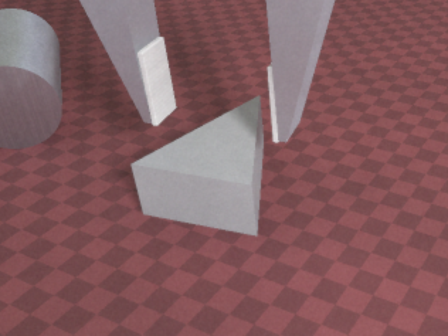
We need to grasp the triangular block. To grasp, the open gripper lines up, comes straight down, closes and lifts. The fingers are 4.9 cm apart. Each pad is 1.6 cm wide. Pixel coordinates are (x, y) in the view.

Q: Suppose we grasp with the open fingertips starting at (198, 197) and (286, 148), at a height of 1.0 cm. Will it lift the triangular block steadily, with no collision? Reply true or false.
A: false
